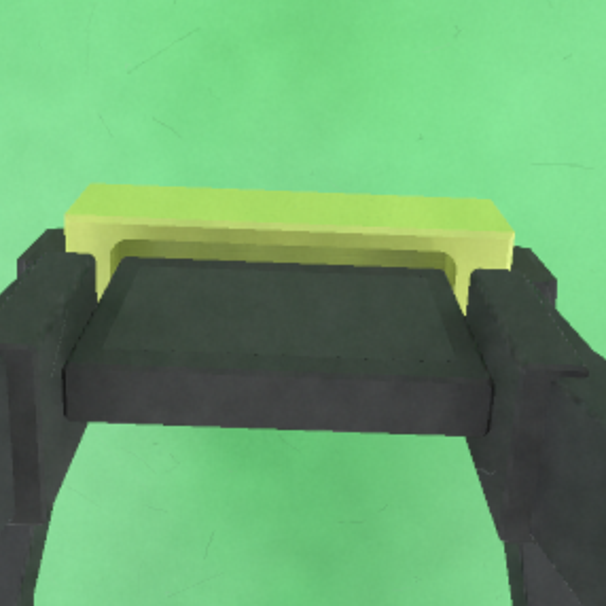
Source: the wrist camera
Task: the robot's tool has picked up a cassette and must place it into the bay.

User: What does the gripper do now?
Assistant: It's lined up and straight, so push it straight in.
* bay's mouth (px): [282, 280]
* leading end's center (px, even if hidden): [282, 284]
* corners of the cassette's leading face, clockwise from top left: [124, 258], [442, 271], [438, 310], [124, 298]
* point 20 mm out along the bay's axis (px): [280, 327]
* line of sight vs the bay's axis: 20°
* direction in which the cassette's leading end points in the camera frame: [0.00, -0.33, 0.95]
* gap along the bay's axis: 0.20 cm
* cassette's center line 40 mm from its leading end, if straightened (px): [278, 397]
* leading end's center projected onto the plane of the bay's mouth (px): [282, 280]
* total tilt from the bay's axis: 0°
